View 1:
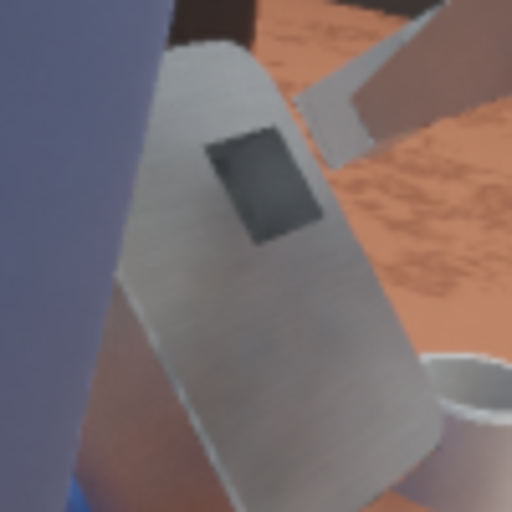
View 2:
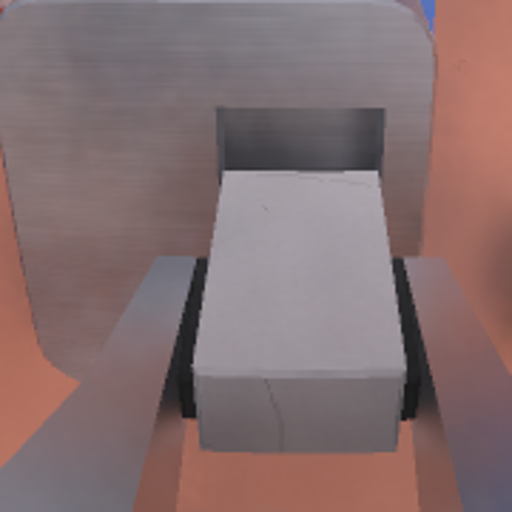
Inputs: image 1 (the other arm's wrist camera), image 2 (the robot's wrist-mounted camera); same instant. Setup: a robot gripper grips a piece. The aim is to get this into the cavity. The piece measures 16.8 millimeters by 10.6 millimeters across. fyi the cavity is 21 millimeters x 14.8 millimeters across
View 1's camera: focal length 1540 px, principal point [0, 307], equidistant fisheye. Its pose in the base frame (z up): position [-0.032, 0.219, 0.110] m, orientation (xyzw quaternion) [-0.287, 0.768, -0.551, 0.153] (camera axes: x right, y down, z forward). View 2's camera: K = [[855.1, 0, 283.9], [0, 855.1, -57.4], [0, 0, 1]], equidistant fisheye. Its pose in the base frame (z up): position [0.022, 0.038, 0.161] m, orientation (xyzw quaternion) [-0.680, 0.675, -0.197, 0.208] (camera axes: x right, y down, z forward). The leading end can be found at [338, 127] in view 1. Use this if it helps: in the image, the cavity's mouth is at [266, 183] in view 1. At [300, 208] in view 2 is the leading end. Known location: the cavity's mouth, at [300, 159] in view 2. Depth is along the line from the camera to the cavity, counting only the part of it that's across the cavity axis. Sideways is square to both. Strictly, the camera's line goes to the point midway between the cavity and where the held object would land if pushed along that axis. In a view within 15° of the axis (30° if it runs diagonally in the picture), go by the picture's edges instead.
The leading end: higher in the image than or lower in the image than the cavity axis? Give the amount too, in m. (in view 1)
0.0014 m higher
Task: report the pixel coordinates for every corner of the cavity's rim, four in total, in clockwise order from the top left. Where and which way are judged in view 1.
[201, 145], [276, 124], [326, 217], [255, 246]
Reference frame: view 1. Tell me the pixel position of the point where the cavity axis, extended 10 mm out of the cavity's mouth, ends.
[323, 149]
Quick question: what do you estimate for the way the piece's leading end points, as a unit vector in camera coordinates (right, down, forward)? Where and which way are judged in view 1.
[-0.65, 0.40, 0.65]
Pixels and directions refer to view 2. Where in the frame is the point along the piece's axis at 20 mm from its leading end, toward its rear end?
[299, 326]
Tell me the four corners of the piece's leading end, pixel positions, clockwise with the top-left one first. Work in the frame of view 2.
[228, 172], [372, 172], [369, 242], [231, 242]
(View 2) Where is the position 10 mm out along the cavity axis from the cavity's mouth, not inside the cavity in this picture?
[300, 202]
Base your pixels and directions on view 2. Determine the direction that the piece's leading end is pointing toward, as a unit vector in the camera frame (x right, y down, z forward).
[0.02, -0.27, 0.96]
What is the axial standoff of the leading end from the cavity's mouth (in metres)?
0.0134
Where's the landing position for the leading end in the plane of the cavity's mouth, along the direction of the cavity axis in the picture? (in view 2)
[300, 149]
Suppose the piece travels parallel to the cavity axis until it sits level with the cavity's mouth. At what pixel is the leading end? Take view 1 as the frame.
[261, 173]
